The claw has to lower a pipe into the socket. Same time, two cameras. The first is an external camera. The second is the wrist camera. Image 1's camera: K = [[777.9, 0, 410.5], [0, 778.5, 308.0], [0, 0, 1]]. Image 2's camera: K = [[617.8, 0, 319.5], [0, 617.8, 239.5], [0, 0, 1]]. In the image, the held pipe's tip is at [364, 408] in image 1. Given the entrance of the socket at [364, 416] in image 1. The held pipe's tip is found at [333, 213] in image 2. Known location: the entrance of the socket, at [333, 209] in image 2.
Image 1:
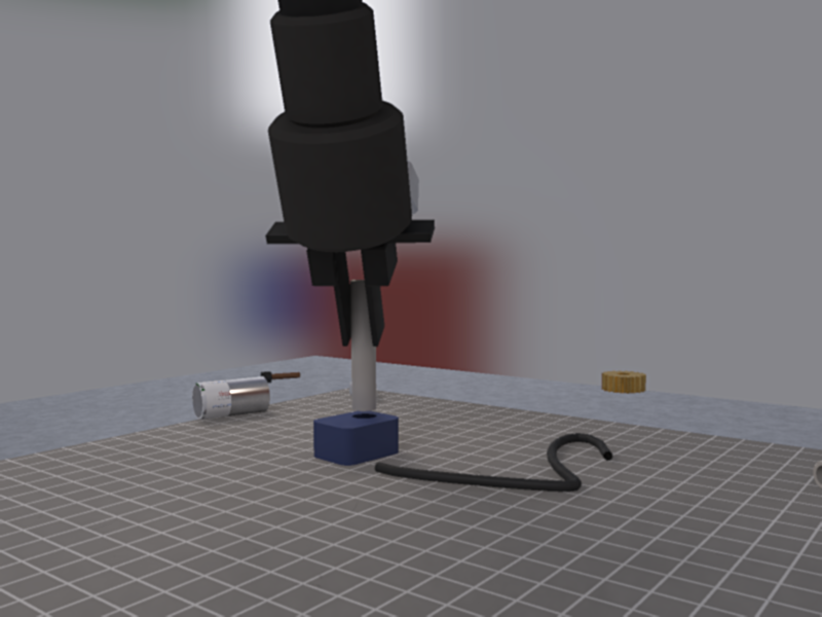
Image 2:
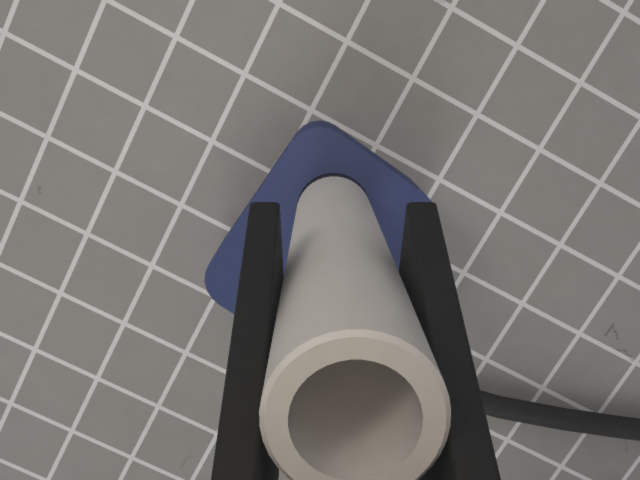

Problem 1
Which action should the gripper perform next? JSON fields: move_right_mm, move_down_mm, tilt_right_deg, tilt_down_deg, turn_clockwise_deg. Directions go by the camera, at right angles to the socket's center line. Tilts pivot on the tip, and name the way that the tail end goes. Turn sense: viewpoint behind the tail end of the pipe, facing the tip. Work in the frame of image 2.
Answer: {"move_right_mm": 0.0, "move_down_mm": 0.0, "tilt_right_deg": 0, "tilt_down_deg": 0, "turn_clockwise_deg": 0}

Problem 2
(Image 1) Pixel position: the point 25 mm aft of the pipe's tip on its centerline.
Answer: [363, 366]

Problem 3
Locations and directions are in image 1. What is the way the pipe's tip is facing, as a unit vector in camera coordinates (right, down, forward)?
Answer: [0.01, 1.00, 0.07]

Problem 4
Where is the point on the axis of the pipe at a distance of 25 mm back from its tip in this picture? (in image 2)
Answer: [337, 246]

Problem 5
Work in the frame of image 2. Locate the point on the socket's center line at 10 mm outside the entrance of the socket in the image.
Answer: [334, 219]

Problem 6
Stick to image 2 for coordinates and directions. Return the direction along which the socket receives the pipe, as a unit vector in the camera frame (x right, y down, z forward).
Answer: [0.00, -0.25, 0.97]

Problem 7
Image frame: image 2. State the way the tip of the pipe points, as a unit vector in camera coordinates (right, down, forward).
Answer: [0.00, -0.25, 0.97]

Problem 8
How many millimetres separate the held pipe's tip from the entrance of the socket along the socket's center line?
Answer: 4.4 mm

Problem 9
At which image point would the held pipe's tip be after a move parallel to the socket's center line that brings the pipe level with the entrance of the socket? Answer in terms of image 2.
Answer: [333, 208]

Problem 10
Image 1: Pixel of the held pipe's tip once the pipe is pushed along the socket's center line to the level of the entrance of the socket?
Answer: [364, 416]
